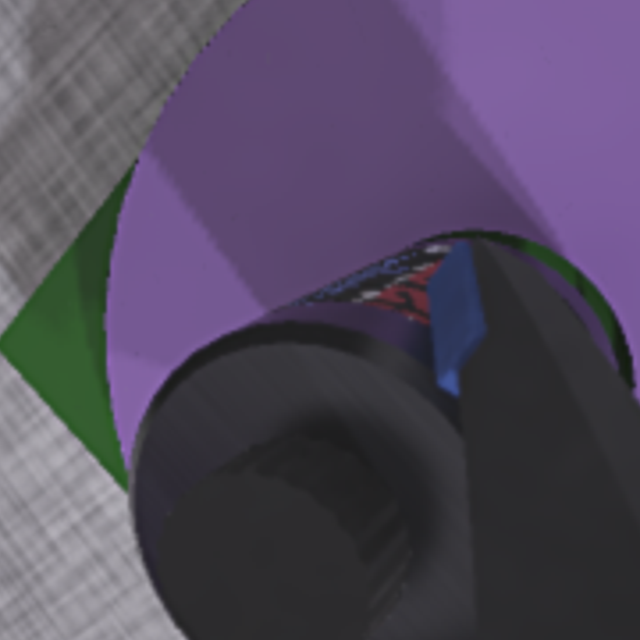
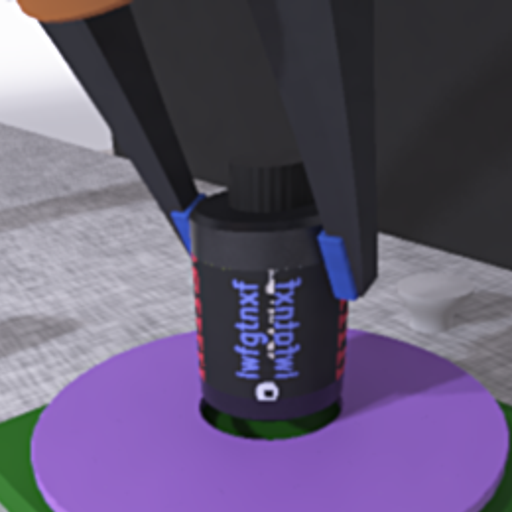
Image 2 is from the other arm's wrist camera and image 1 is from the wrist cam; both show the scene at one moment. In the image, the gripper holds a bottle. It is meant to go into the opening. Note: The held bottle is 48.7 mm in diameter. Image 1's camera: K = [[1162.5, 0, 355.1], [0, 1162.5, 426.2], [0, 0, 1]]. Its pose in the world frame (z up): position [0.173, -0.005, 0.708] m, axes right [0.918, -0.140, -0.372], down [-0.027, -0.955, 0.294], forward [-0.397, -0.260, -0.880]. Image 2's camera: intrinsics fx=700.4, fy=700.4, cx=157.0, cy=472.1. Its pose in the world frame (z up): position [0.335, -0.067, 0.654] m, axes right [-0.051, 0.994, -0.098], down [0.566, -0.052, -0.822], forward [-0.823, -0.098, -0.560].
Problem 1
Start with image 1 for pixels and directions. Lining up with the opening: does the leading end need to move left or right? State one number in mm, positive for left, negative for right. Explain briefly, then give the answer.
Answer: Leading end at x=467, y=390, opening at x=479, y=384
Gap along the axis ≈ 5.3 mm
Pushed straight in, it lands at x=477, y=381
Its miss has a component of 2.0 px left
Scale that way ≈ 5.97 px/mm
Offset = 2.0 / 5.97 = 0.3 mm
Answer: -0.3
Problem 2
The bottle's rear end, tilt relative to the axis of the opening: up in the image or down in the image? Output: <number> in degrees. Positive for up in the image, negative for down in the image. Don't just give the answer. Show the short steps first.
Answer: Leading end at x=467, y=390
50 mm back along its center line: x=350, y=499
If it were straight, that would be at x=348, y=501
The difference has a component of 1.6 px up in the image
At about 7.7 px/mm, that's 1.6 / 7.7 = 0.2 mm
Its rear end leans asin(0.2 / 50) = 0° that way
Answer: 0
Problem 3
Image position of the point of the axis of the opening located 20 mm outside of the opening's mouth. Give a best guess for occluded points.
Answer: x=441, y=419
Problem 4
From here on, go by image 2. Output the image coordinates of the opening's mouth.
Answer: x=269, y=402
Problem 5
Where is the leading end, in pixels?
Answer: x=270, y=389
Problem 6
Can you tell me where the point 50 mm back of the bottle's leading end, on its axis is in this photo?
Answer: x=270, y=244
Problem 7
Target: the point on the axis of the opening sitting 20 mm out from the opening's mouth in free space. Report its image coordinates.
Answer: x=269, y=350
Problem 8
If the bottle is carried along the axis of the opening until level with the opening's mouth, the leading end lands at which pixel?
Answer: x=271, y=402
